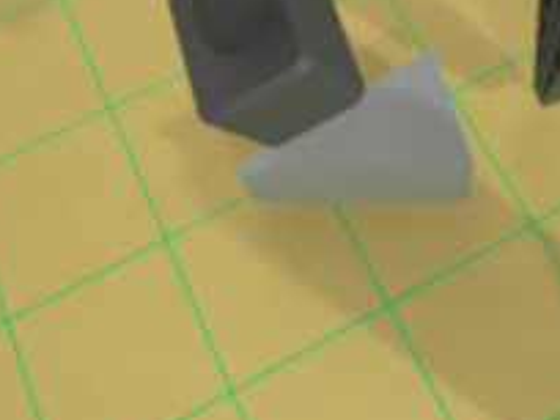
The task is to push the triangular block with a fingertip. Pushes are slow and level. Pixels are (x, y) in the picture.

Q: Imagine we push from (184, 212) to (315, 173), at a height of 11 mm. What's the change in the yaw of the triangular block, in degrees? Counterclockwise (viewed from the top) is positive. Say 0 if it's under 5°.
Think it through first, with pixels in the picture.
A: In the picture, it goes mostly right.
The center of mass is at (383, 146). Projected to the push's height, it's at (384, 153).
The push's line passes through the center of mass.
Pushing right, through the center of mass, slides it with almost no turn.
Answer: 0
